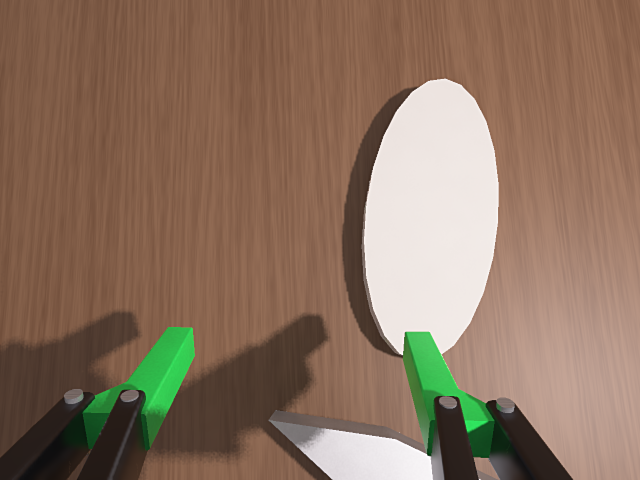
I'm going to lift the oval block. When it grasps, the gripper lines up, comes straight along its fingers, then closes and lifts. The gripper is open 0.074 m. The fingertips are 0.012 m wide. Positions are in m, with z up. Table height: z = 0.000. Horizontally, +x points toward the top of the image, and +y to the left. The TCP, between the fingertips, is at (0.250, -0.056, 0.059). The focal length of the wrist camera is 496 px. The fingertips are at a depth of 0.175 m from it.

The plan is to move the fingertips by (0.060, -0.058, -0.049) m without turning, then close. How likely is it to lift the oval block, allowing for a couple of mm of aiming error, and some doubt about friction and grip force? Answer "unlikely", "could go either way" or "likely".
likely

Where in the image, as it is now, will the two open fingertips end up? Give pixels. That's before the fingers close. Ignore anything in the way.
(350, 213) and (507, 215)
